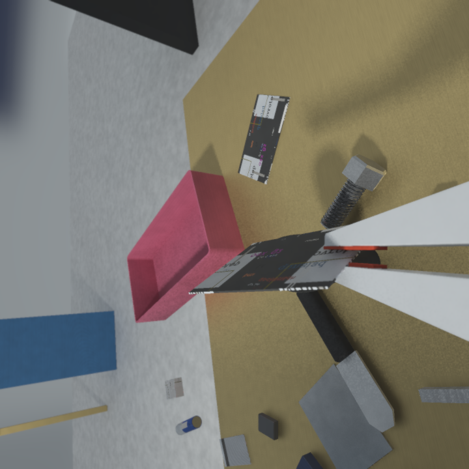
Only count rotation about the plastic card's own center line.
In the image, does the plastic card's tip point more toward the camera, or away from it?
away
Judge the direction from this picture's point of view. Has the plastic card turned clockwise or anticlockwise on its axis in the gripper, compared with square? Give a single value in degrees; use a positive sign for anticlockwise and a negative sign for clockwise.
31
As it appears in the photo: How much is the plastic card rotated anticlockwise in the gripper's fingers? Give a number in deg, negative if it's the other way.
31
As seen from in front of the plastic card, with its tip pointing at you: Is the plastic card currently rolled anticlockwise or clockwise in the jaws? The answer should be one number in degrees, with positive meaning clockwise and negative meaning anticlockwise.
31
